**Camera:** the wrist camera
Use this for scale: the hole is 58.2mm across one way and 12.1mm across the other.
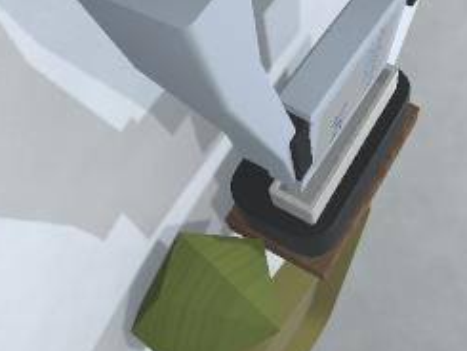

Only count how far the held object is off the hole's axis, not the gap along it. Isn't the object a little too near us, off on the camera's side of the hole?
Yes
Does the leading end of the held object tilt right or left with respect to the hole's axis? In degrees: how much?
Left, 7°
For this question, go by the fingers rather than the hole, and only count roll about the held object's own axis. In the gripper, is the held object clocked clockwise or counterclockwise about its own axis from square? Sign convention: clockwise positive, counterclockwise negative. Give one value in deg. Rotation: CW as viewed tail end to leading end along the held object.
0
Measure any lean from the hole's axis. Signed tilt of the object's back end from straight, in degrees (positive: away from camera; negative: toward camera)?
+3°
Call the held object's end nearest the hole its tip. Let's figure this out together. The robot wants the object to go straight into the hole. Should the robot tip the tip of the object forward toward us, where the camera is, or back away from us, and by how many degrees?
Back away from us, 3 degrees.
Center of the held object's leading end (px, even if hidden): x=331, y=116
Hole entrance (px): x=336, y=126
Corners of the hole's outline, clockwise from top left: x=361, y=57, x=390, y=71, x=309, y=204, x=277, y=188
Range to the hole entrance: 20.4 cm
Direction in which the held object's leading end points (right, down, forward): [-0.12, 0.34, 0.93]
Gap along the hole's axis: 12.2 mm
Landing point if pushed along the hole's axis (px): x=331, y=133
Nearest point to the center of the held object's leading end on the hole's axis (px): x=336, y=108
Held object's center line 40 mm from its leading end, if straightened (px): x=328, y=44
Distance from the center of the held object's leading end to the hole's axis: 3.2 mm
